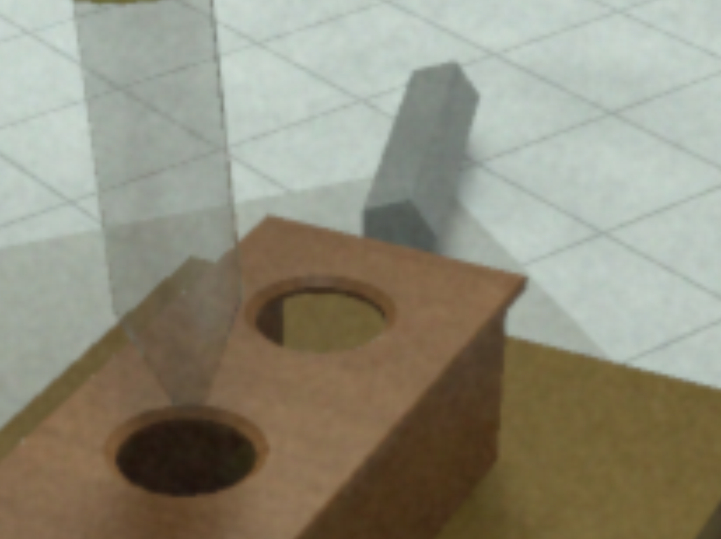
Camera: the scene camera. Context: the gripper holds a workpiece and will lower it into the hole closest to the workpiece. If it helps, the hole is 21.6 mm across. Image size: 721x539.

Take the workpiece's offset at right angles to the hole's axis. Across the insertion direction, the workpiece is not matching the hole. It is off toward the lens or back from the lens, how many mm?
Back from the lens, 3 mm.

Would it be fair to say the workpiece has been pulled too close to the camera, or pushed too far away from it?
pushed

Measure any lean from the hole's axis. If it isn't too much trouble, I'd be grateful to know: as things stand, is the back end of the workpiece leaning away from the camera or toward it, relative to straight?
Away

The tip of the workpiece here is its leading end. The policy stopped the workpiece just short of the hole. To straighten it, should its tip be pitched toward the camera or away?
Its tip should be pitched away from the camera.

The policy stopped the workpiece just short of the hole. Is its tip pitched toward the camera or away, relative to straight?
Its tip is pitched toward the camera.

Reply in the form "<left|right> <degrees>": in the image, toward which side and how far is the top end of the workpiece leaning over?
left 5
